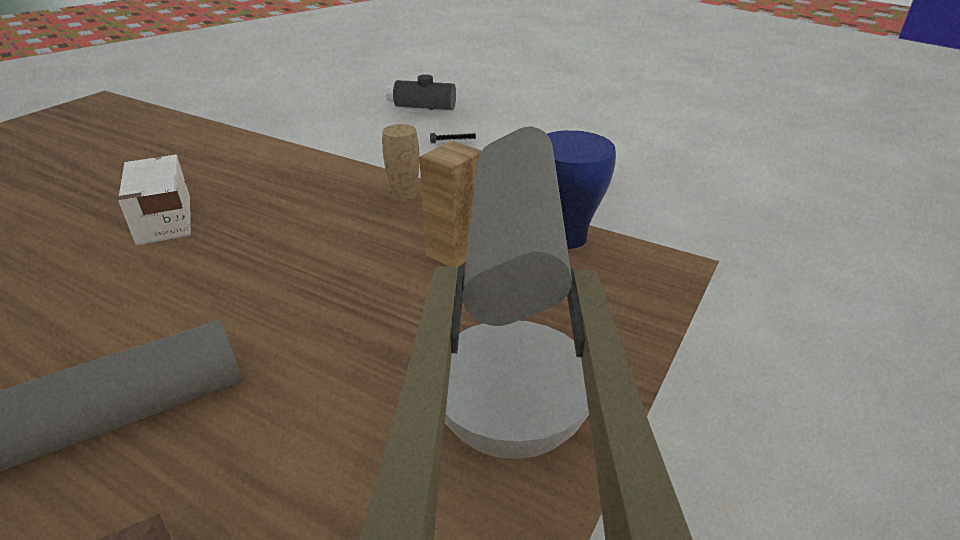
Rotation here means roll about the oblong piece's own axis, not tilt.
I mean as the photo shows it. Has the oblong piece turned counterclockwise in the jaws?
yes
